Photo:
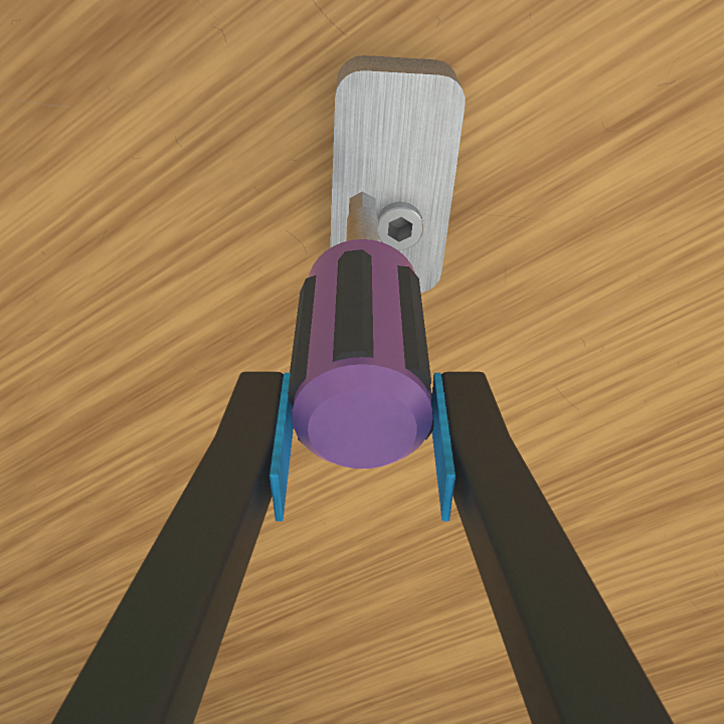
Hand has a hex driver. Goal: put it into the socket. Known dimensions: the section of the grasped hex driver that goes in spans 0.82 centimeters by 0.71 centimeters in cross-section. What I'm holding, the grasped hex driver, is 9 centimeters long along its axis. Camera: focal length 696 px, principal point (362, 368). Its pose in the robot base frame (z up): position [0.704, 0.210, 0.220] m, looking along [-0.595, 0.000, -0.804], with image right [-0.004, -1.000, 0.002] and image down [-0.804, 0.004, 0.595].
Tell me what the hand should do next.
Tilt the hex driver's back end 2 deg toward the viewer, pivoting on its tip. Roll it 3 deg clockwise, as seen from its back end. Shift the hex driver 10.5 mm to the right and 16.3 mm away from the viewer. Then push it straight in.
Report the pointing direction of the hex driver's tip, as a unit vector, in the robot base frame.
[0.04, 0.00, -1.00]
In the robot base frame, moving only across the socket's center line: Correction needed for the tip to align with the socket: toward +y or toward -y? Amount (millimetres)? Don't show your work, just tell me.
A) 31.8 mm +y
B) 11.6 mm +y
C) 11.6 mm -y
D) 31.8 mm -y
C
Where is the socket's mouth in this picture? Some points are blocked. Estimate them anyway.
(400, 229)
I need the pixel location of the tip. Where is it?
(362, 204)
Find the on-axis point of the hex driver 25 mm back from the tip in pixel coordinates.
(362, 249)
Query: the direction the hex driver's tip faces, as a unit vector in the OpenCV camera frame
[0.00, -0.63, 0.78]
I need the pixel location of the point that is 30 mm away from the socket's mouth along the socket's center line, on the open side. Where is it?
(405, 277)
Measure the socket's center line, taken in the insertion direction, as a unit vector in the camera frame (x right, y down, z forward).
[0.00, -0.60, 0.80]
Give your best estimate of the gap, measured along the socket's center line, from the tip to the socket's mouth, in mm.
16.9
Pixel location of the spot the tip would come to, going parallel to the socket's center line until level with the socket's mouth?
(362, 181)
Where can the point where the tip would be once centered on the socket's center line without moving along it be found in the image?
(402, 255)
